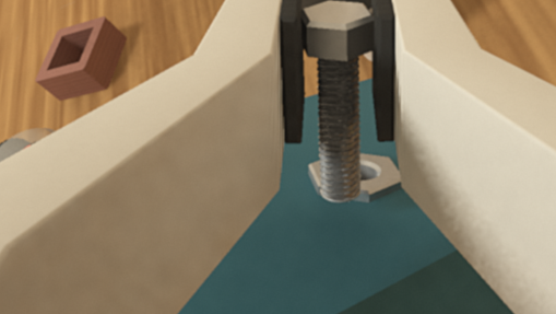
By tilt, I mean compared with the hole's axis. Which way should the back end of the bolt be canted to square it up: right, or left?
It should be canted right.

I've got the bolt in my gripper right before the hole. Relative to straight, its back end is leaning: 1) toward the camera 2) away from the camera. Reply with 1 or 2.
1

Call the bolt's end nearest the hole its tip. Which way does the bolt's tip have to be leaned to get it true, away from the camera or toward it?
Toward

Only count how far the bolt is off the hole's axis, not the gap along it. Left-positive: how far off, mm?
2.3 mm

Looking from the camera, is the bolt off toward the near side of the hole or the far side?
Near side
